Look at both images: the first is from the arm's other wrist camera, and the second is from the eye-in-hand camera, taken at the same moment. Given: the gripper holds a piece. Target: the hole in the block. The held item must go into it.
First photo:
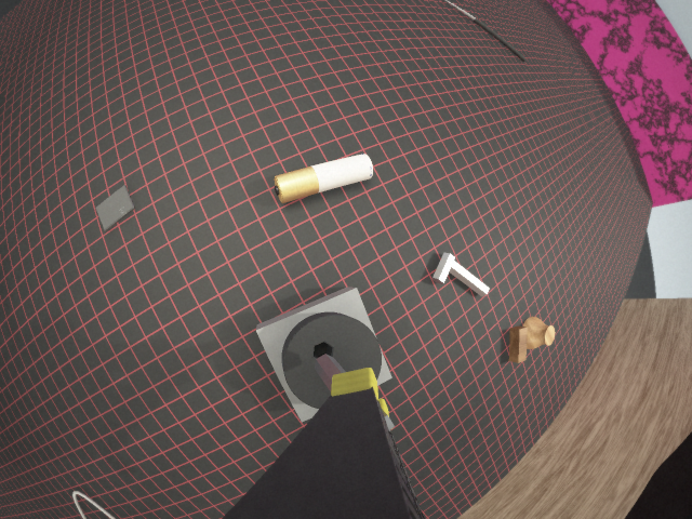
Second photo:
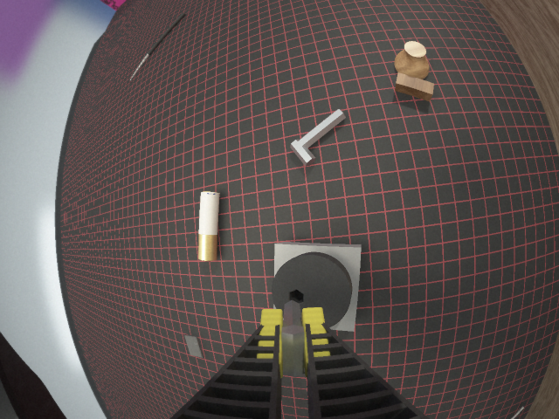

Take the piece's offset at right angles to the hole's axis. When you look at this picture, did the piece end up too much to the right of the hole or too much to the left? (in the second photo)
right
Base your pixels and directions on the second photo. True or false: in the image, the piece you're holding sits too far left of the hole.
False
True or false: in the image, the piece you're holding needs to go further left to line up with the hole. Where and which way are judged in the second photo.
True
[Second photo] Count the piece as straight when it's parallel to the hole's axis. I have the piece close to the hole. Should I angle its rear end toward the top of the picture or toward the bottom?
Bottom
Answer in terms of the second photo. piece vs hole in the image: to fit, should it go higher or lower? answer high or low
high
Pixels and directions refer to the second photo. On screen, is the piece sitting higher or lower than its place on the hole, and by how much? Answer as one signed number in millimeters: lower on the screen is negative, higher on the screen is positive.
-2.3 mm
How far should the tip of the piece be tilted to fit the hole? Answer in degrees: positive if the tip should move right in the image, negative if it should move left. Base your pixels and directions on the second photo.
+18.3°
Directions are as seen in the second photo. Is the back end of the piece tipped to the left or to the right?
right
